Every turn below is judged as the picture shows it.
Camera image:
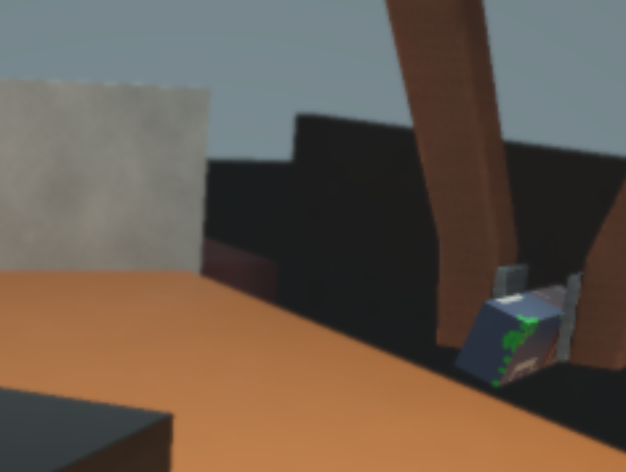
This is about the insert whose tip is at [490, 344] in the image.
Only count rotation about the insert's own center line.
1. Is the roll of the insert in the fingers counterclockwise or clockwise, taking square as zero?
Clockwise
